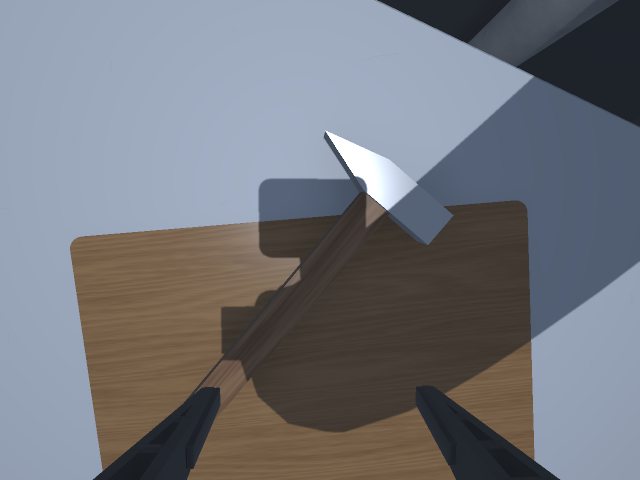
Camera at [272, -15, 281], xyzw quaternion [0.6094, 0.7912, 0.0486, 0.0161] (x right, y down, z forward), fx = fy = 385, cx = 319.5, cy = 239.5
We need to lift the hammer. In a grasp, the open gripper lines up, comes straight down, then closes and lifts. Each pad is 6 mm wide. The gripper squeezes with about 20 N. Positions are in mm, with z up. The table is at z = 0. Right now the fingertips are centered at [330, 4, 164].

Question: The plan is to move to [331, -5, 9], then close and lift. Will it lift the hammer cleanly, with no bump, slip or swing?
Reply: No.

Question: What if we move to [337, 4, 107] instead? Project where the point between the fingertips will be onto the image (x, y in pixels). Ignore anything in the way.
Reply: [311, 347]

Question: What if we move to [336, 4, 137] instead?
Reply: [313, 373]

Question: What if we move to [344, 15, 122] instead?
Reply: [331, 380]

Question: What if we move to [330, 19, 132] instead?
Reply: [351, 363]

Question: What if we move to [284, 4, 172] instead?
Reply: [361, 258]

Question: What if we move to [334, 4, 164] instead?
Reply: [316, 405]

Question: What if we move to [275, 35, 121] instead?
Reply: [419, 239]

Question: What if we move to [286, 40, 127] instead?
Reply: [428, 268]
